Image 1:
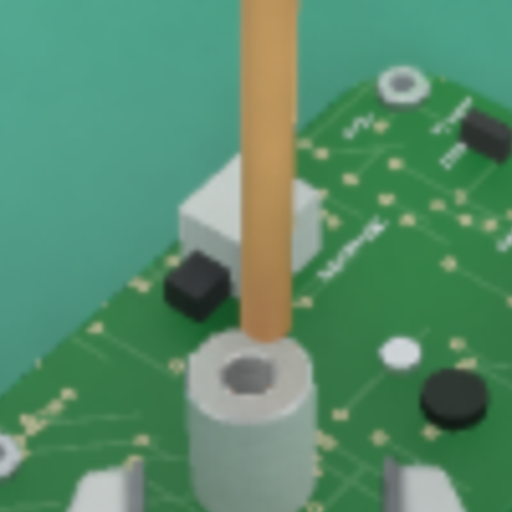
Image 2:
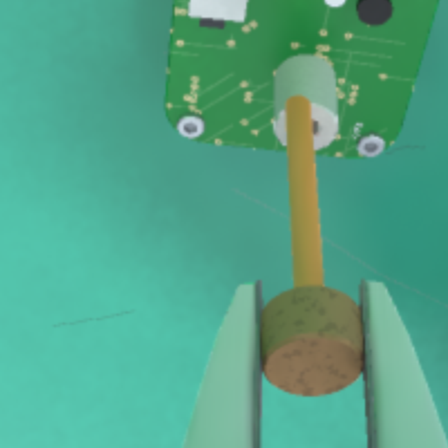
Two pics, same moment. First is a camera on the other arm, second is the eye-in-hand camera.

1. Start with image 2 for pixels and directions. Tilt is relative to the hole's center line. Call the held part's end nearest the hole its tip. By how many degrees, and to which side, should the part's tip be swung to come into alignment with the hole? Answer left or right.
2 degrees, right
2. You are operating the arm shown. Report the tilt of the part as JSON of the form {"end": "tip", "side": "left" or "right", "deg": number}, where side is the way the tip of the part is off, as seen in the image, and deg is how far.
{"end": "tip", "side": "left", "deg": 2}
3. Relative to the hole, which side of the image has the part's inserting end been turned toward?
Left
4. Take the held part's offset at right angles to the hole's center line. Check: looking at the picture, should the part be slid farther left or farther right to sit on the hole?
Farther right
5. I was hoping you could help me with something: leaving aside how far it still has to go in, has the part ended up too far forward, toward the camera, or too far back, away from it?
forward
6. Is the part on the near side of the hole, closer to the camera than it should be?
Yes
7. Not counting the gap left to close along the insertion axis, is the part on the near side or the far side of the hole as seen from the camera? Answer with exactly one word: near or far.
near
